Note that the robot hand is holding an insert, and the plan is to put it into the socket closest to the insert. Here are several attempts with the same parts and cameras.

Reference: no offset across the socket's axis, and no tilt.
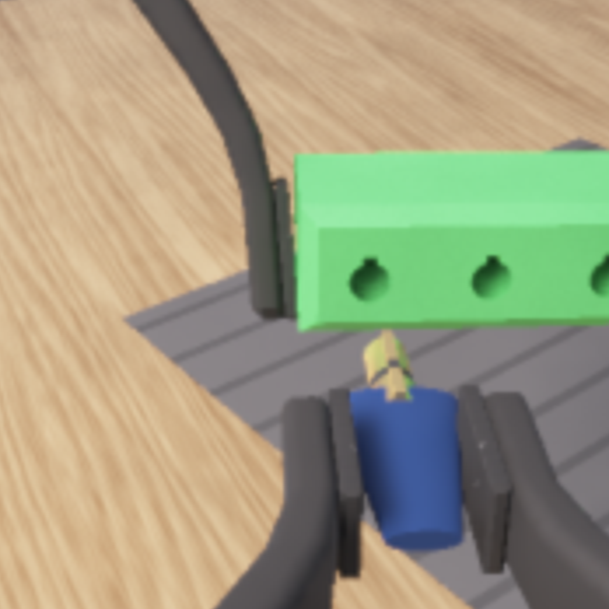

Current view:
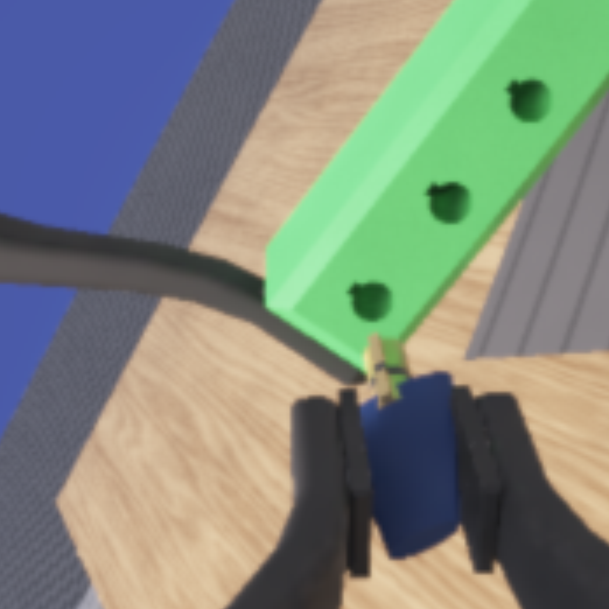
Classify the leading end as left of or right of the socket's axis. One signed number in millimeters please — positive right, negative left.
0.1
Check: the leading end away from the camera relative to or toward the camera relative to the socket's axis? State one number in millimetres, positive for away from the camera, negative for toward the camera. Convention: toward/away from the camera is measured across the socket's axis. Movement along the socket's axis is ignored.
0.1
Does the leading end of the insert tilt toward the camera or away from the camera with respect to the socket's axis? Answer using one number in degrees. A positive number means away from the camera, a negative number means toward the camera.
-2
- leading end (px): x=384, y=352
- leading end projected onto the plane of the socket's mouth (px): x=373, y=302

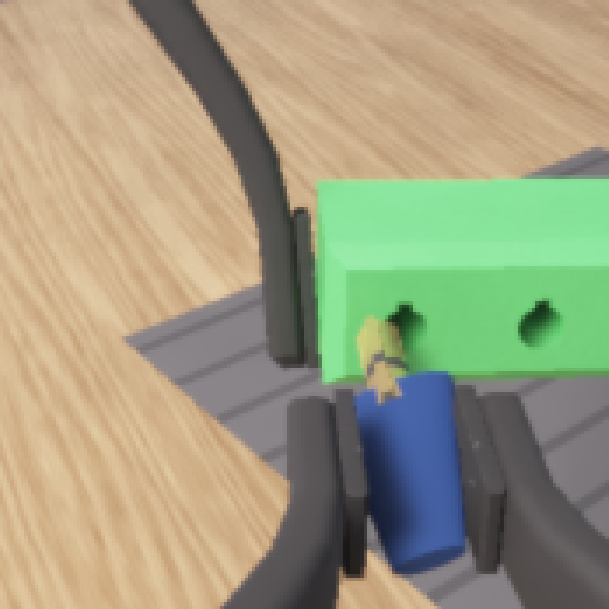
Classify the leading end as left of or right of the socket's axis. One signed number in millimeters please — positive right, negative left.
-3.1
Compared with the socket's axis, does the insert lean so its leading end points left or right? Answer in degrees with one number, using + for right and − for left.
-1
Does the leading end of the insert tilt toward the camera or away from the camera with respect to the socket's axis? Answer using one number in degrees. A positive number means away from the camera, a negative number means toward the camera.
-8
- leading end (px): x=377, y=334
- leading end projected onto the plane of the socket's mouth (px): x=377, y=333

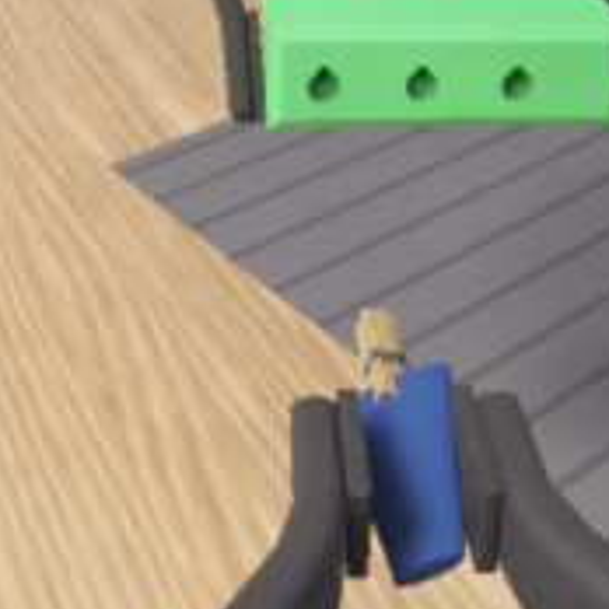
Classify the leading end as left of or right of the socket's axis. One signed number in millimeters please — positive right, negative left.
0.2
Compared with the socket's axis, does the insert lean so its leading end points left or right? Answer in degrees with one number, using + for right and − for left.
0
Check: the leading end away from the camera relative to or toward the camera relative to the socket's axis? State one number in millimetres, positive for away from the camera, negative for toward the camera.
3.7
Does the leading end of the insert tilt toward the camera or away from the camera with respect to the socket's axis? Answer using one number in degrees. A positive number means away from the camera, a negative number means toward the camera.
-7
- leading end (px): x=376, y=324
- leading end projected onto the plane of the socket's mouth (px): x=329, y=107

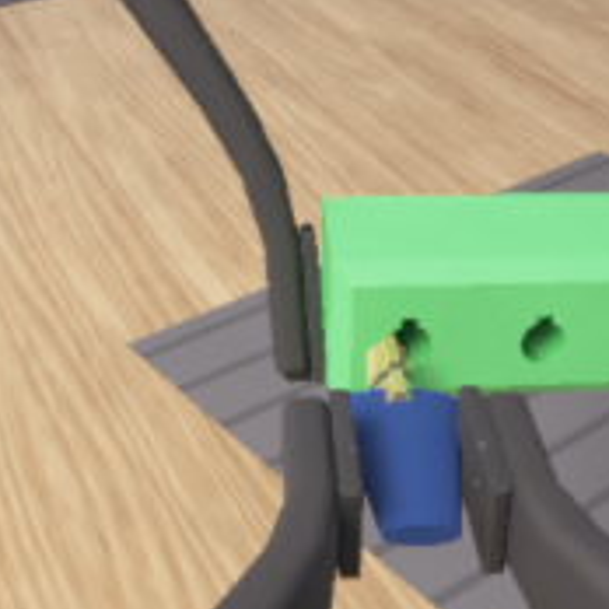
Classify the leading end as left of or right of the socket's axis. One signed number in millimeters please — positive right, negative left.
-2.8
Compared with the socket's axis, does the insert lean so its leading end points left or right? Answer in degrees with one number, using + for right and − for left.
0
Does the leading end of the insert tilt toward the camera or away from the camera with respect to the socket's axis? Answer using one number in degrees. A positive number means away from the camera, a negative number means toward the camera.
2
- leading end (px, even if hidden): x=387, y=357
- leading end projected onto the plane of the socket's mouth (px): x=385, y=350
